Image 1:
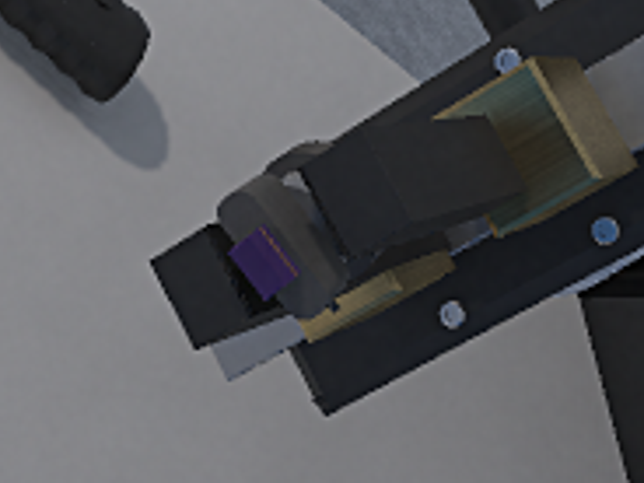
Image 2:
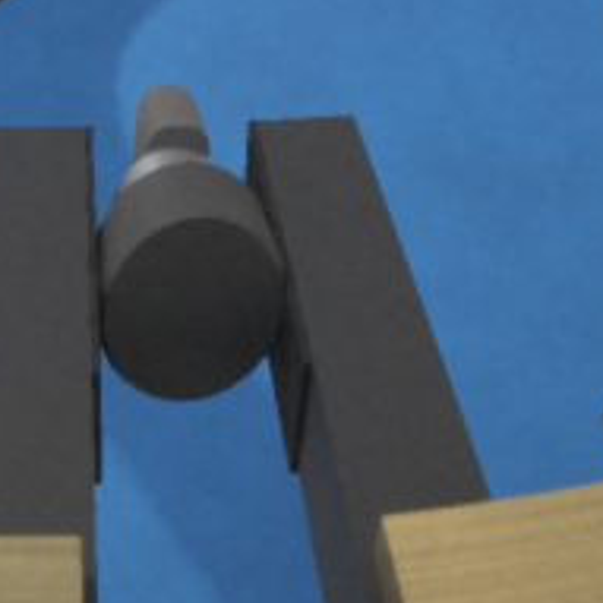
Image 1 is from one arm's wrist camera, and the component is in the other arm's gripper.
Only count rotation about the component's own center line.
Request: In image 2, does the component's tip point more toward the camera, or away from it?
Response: away

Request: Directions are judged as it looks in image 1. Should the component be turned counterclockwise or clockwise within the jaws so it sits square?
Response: clockwise
